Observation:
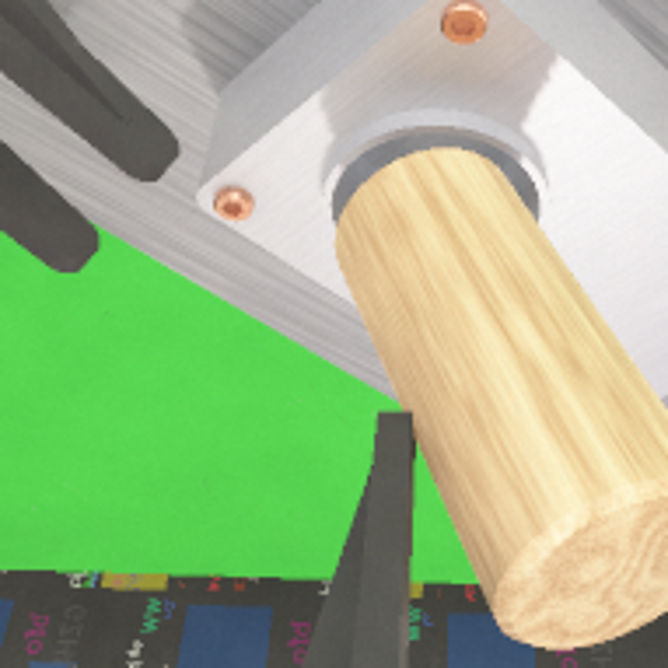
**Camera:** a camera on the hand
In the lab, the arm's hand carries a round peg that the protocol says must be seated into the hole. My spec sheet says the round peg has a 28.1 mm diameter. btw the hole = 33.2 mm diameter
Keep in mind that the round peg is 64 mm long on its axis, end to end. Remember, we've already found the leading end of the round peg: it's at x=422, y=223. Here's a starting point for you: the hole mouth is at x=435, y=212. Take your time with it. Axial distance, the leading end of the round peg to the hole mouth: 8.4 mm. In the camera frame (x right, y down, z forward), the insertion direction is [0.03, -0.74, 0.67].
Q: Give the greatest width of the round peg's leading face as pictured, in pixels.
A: 170
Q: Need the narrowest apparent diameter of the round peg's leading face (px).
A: 125
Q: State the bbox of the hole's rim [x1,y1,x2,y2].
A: [331, 133, 540, 280]
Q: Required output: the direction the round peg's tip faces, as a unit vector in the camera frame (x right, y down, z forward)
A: [-0.32, -0.61, 0.72]
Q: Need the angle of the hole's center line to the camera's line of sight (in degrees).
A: 45
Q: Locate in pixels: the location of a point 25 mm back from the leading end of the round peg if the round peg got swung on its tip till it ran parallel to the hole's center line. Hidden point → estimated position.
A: x=418, y=358
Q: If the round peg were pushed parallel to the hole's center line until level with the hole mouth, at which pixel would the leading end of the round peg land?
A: x=424, y=184
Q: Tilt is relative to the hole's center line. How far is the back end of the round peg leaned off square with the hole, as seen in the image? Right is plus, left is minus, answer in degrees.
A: 21°
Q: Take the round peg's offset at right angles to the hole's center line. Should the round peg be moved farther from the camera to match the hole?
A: Yes
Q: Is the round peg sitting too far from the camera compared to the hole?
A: No
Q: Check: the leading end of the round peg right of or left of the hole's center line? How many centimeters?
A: 0.19 cm left
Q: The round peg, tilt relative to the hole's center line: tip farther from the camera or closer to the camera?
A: farther
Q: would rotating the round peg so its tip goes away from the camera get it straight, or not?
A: no
